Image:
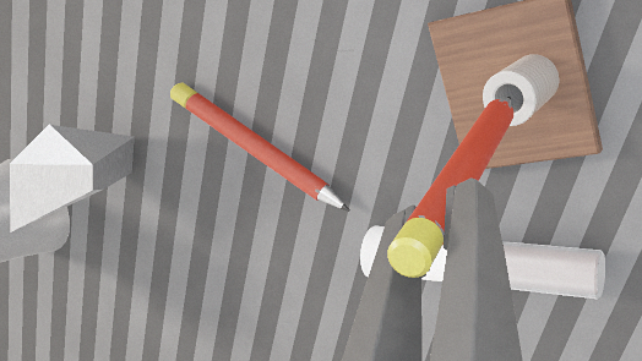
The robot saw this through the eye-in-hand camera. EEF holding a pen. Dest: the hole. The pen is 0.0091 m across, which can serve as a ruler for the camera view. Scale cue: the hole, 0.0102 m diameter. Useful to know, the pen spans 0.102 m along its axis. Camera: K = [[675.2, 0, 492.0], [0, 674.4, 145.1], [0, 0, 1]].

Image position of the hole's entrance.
[508, 99]

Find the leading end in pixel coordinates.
[509, 97]

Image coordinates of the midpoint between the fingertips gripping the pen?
[438, 202]

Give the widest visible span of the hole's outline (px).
30

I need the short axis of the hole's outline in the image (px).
28

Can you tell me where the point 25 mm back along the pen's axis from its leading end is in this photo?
[492, 124]

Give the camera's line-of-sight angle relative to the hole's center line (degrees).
23

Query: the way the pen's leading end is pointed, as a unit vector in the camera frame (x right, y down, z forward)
[0.22, -0.38, 0.90]

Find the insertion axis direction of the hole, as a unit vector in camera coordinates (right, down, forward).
[0.33, -0.30, 0.89]

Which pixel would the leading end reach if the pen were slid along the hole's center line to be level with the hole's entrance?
[510, 97]

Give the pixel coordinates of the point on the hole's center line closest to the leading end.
[507, 100]

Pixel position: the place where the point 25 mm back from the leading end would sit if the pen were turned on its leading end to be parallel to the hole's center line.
[483, 117]

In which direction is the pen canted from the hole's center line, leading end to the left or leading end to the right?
left

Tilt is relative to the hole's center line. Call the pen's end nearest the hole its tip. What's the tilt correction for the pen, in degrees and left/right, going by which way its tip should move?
7° right

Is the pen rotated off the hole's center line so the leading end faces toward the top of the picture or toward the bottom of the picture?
up

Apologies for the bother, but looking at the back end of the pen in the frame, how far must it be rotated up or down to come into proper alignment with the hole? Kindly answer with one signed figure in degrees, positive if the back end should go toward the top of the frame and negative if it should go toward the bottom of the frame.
+4°

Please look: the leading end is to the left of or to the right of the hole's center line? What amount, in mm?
0.5 mm right

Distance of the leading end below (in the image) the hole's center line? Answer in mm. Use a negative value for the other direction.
-0.8

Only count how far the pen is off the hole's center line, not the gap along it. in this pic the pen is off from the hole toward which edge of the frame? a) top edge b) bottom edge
a
